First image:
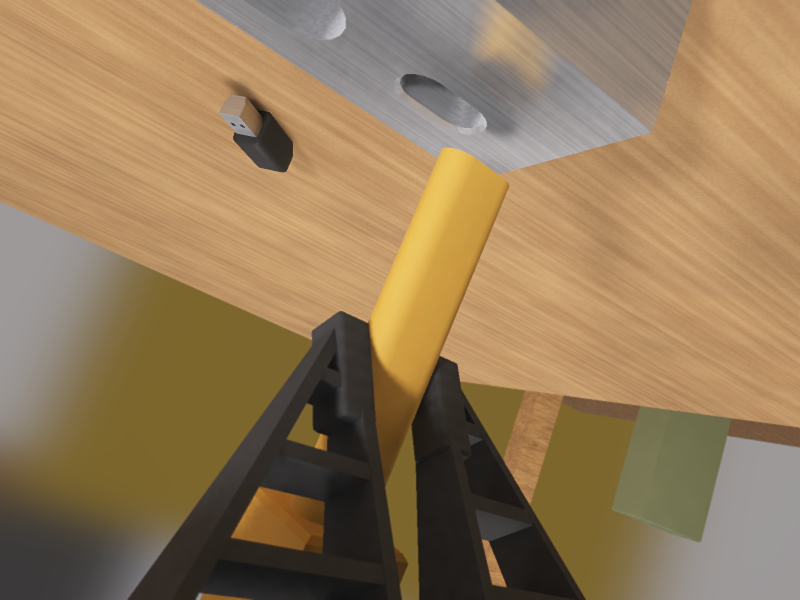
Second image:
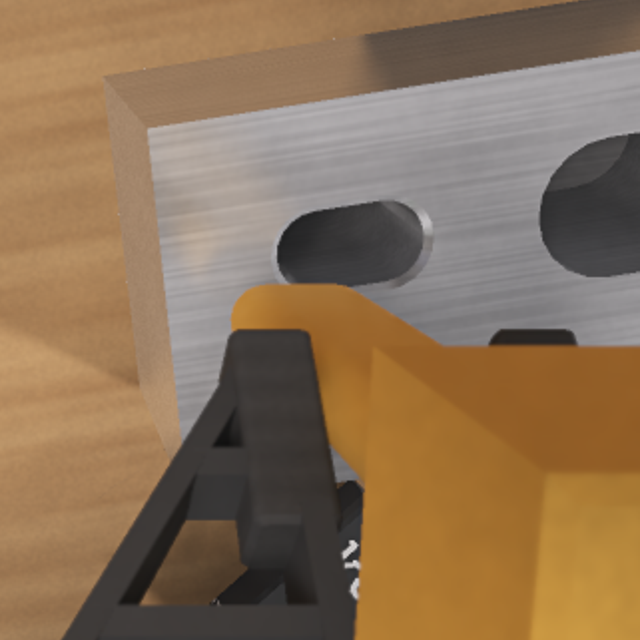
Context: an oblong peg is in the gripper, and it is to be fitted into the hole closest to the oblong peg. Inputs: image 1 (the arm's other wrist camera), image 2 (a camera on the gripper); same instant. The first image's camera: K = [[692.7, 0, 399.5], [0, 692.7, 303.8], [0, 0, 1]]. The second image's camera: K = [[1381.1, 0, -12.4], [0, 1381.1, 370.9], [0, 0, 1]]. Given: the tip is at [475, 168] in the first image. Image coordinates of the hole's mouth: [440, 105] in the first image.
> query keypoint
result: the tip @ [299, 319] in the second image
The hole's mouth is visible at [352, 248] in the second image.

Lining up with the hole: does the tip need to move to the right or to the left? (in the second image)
Right
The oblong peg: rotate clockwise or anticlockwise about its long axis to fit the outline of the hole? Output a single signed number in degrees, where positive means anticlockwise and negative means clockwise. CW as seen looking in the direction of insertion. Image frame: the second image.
9
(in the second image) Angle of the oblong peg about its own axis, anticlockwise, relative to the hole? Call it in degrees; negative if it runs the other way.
-9
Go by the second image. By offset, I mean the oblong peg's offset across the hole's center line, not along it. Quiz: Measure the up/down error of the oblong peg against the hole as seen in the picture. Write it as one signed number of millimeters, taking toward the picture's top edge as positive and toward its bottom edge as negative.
-5.0 mm
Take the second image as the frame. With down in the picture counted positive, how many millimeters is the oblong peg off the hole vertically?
5.0 mm
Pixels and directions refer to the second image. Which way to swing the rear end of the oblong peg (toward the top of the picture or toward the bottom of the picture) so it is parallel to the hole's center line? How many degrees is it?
8° down
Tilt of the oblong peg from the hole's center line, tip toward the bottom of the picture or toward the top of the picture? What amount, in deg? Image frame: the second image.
8° down
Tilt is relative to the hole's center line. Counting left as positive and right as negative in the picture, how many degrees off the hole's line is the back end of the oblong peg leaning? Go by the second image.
3°
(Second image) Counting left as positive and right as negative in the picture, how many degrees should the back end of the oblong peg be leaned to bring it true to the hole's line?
-3°
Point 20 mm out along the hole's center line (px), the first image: [398, 216]
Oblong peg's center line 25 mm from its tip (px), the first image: [415, 313]
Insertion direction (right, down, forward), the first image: [0.34, -0.92, 0.22]
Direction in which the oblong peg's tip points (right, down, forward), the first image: [0.39, -0.92, 0.08]
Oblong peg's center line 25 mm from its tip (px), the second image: [366, 374]
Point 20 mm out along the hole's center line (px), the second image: [417, 306]
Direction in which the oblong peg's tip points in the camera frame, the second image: [0.00, -0.22, 0.98]
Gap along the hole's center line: 0.0080 m
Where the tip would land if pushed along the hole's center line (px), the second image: [279, 295]
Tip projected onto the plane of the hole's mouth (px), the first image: [491, 125]
